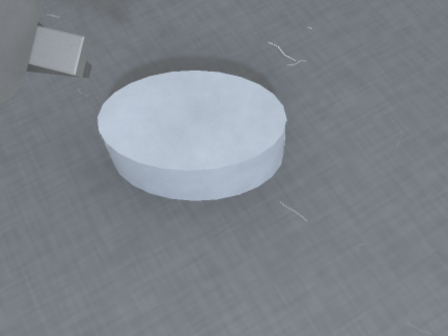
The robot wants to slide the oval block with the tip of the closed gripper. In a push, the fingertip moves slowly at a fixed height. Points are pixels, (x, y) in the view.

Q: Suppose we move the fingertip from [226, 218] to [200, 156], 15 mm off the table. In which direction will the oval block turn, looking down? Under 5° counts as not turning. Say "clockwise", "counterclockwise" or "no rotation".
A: no rotation
